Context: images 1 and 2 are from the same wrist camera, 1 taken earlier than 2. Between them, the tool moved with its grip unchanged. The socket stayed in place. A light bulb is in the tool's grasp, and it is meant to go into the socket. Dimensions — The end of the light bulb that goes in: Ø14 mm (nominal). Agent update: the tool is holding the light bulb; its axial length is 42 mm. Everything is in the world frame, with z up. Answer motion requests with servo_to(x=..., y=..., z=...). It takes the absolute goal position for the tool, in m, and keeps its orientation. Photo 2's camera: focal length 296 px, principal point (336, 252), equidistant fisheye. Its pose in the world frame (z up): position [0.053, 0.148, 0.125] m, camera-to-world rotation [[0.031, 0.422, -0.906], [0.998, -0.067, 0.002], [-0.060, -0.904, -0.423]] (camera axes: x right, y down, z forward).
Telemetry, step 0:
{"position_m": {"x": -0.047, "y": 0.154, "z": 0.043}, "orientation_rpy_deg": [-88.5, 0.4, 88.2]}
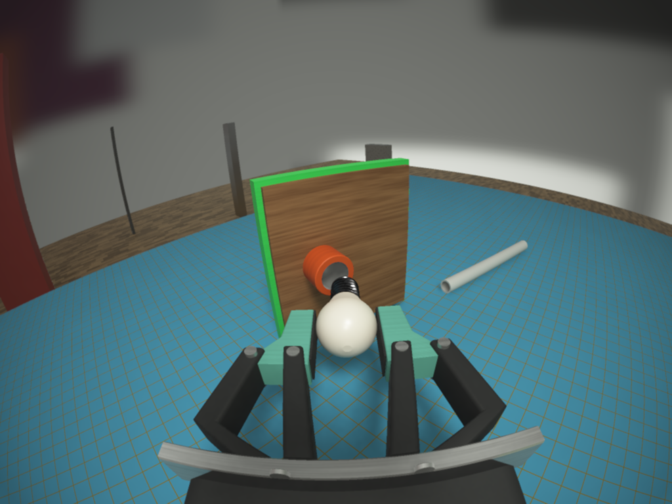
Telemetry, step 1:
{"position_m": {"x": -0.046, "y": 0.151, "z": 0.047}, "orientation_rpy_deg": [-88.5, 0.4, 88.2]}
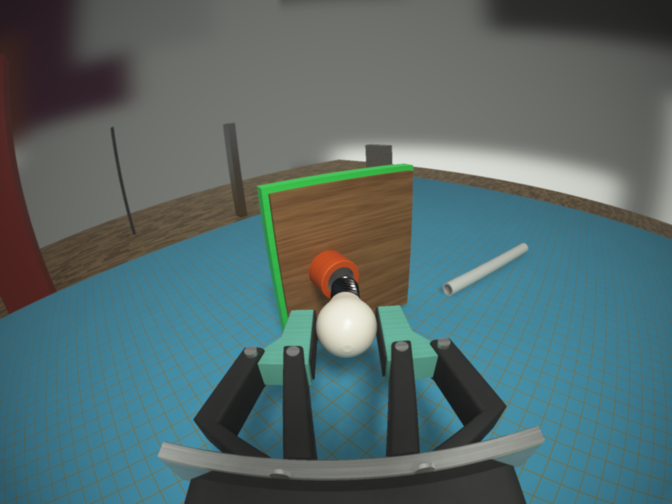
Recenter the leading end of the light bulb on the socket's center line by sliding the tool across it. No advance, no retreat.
servo_to(x=-0.046, y=0.151, z=0.049)
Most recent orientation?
[-88.5, 0.4, 88.2]
